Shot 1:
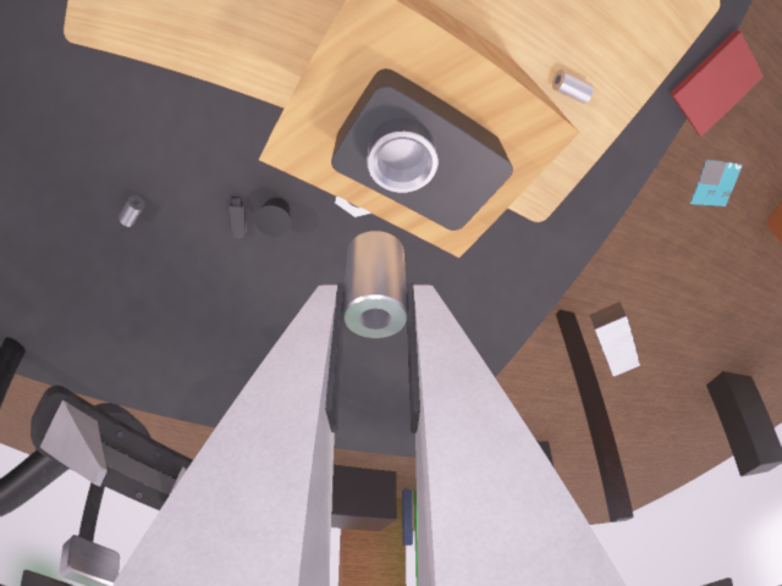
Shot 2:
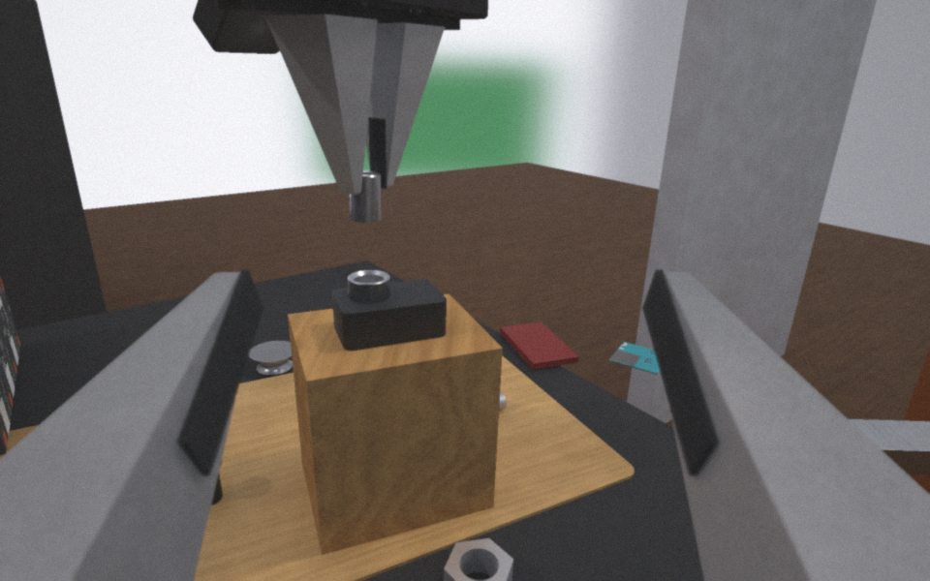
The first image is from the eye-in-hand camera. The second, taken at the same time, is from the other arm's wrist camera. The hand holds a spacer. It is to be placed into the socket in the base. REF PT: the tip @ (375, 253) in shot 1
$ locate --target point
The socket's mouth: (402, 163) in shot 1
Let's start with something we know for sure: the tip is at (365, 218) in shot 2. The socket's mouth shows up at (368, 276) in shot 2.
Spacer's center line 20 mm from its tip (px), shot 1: (375, 308)
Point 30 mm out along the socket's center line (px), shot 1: (405, 216)
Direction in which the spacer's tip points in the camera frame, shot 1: [-0.02, -0.74, 0.68]
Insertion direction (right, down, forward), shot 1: [0.00, -0.73, 0.68]
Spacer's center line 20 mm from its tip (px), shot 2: (365, 180)
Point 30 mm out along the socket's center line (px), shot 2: (366, 224)
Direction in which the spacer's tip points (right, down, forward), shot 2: [-0.04, 0.93, 0.36]
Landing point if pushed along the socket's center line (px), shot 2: (368, 283)
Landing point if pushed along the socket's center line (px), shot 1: (377, 184)
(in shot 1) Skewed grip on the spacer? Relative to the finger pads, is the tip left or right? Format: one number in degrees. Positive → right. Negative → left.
-1.0
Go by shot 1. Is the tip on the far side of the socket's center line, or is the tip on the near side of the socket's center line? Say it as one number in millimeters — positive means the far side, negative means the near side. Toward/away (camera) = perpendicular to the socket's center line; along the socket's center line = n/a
+8
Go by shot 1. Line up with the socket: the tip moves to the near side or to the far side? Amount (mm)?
Near side, 8 mm
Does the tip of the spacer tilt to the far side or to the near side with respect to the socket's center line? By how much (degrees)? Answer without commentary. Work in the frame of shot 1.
Near side, 0.5°
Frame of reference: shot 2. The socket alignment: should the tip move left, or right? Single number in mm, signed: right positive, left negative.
0
